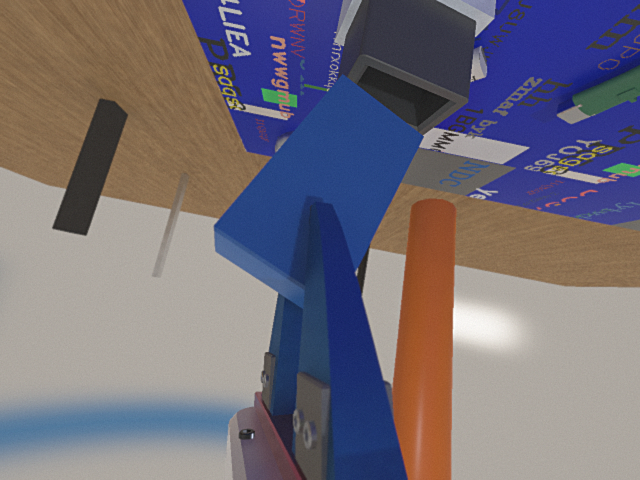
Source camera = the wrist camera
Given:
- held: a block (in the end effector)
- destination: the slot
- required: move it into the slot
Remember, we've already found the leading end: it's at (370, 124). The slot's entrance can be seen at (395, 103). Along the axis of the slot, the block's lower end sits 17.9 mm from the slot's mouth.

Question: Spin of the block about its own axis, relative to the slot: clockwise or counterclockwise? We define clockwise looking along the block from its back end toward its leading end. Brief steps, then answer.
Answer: Across its leading end, its midline runs from (334, 97) to (405, 151)
Matched to the slot, that would run from (334, 96) to (404, 151)
So it's rolled about 2° counterclockwise
Answer: Counterclockwise

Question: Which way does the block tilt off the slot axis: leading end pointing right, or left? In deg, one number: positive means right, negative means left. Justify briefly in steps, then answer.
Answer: Leading end at (370, 124)
50 mm back along its center line: (316, 206)
If it were straight, that would be at (351, 234)
The difference has a component of 35.3 px left
At about 2.6 px/mm, that's 35.3 / 2.6 = 13.6 mm
Its back end leans asin(13.6 / 50) = 16° that way, so its leading end points right
Answer: 16

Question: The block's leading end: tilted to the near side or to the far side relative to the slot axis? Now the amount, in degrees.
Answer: 20° to the far side

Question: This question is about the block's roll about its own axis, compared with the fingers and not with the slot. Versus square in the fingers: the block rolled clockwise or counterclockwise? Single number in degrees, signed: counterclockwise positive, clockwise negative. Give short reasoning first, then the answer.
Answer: Across its leading end, its midline runs from (334, 97) to (405, 151)
Square in the fingers, that would run from (334, 97) to (405, 151)
So it's rolled about 0°
Answer: 0

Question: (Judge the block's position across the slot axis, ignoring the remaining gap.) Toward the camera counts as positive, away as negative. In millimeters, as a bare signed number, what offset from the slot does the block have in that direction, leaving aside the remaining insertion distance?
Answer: 8.9

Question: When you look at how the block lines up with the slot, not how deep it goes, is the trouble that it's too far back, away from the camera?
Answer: No

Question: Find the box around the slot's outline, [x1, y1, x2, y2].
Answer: [345, 69, 449, 130]

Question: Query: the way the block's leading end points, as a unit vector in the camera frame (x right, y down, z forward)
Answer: [0.47, -0.77, 0.43]

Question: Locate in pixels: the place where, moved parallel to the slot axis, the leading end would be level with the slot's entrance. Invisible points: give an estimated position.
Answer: (376, 88)
